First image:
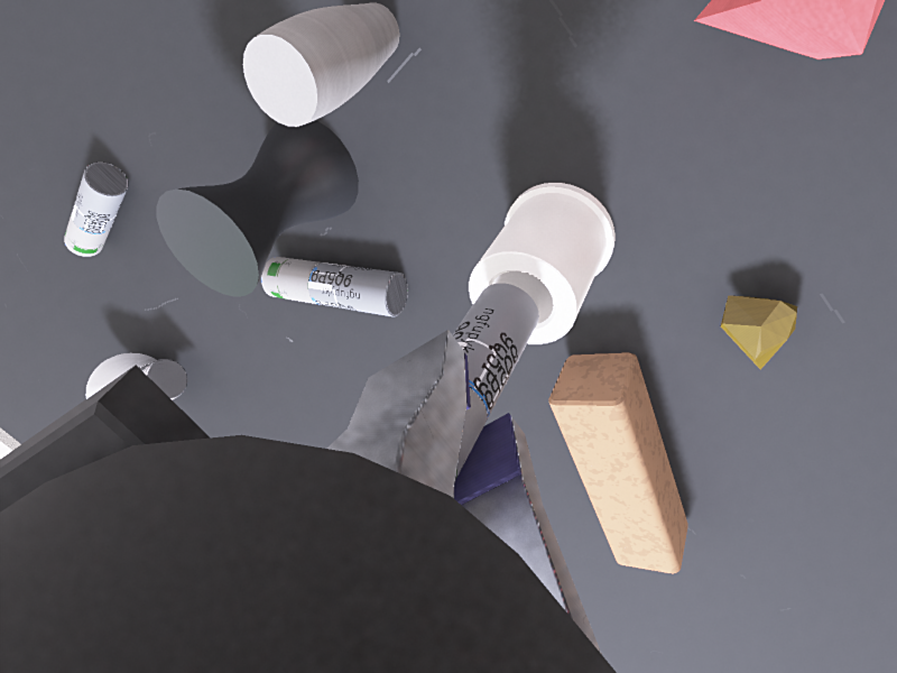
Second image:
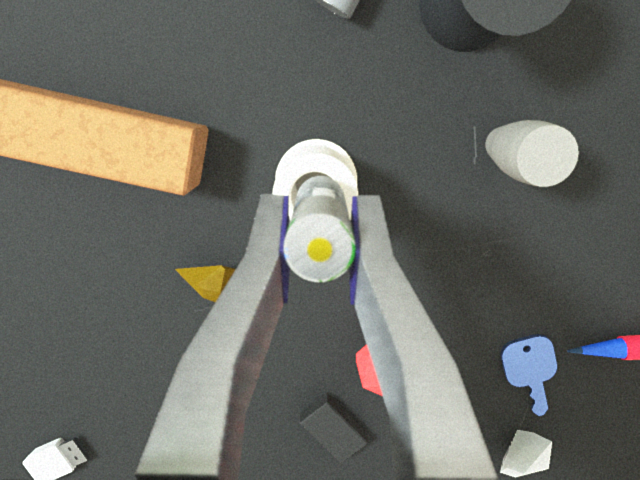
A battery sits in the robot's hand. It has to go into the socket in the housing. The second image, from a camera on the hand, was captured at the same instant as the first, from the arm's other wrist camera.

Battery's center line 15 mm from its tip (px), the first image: (488, 342)
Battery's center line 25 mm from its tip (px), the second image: (320, 214)
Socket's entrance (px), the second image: (315, 196)
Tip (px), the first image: (508, 308)
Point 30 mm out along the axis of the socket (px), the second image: (314, 214)
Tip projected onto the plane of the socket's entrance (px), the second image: (320, 196)
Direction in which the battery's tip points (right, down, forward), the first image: [0.42, -0.62, 0.66]
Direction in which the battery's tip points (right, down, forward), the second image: [0.01, -0.27, 0.96]
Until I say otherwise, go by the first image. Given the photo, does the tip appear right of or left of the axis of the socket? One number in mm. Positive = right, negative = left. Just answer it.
-1.8
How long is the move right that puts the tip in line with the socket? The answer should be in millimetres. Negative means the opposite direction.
+1.8
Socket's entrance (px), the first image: (520, 301)
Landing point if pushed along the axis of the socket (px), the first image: (516, 295)
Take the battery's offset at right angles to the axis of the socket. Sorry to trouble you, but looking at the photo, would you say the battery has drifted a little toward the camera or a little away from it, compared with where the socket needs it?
toward
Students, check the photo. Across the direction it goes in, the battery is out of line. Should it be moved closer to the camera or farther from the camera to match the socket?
Farther
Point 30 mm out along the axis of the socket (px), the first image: (481, 368)
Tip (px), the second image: (320, 199)
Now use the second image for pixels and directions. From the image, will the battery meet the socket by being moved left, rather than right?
Yes
